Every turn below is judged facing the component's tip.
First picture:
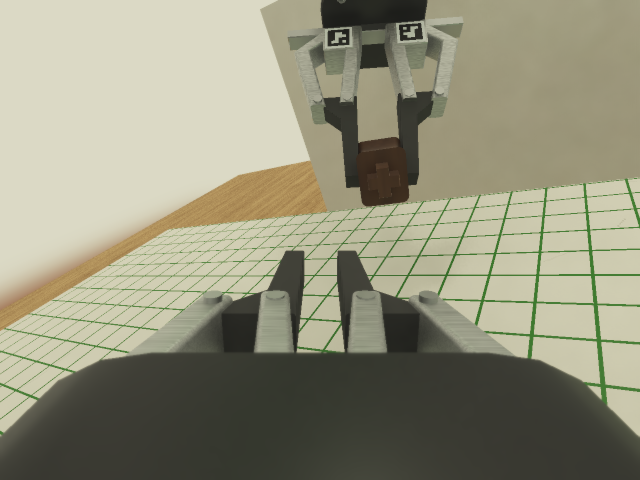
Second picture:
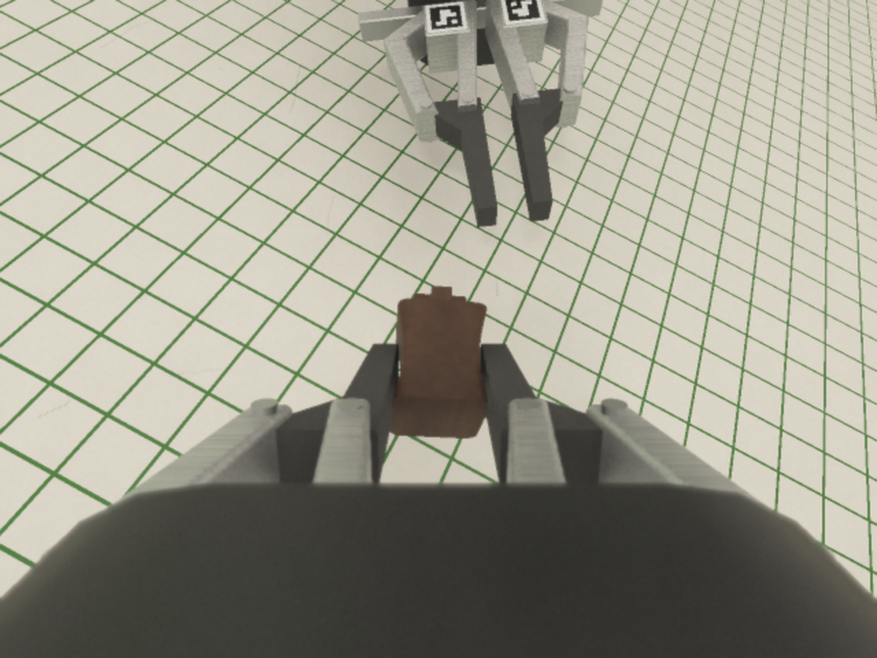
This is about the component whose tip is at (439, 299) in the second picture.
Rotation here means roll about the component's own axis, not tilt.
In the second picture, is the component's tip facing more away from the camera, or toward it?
Away
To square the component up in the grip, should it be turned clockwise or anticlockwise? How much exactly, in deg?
5.6° clockwise
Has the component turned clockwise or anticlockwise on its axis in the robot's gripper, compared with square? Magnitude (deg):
5.6° anticlockwise
